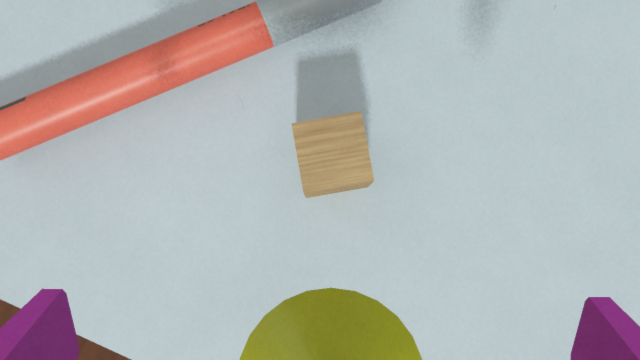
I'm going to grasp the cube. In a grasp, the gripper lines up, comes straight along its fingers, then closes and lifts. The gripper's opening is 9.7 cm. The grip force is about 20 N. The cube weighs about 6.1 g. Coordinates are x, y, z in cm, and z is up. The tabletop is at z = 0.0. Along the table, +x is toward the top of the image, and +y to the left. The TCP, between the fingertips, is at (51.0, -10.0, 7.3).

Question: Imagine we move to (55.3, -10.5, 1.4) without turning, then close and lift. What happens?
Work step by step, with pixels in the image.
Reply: Open fingertips: (188, 152) and (492, 156)
Their height above the table: 1.4 cm
Way in: clear.
The fingers overlap it by 1.3 cm from their tips.
Width at the pads: 2.3 cm
Once gripped, the pads press on it head-on.
Weight: about 6.1 g
Center of mass: (332, 157)
The pads can hold that.
Answer: It's held firmly, and lifts cleanly.

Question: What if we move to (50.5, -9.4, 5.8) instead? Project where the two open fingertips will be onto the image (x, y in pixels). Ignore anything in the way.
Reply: (80, 331) and (516, 338)

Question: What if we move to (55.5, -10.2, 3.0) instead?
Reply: (160, 137) and (499, 141)

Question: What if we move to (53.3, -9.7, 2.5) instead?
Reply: (150, 212) and (481, 216)
